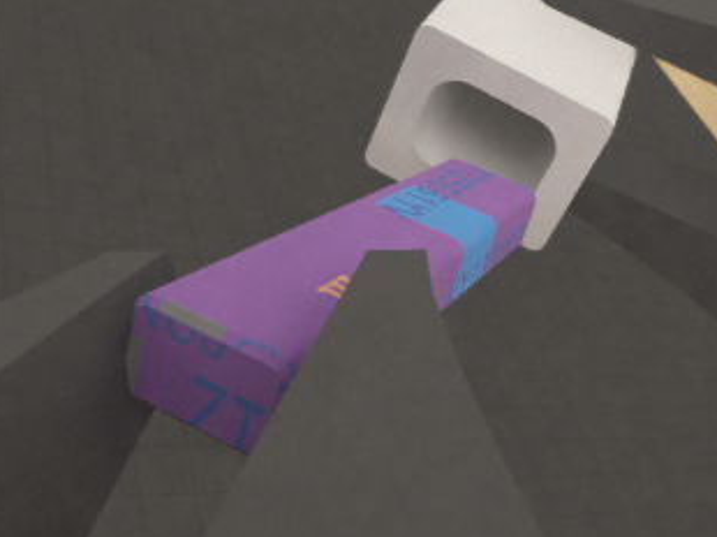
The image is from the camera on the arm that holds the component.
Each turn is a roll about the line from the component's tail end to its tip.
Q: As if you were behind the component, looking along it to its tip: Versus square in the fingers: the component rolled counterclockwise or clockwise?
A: clockwise
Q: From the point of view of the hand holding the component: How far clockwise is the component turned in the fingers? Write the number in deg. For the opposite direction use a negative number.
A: +20
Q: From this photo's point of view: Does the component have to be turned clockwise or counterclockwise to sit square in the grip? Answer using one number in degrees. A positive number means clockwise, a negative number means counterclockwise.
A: -20
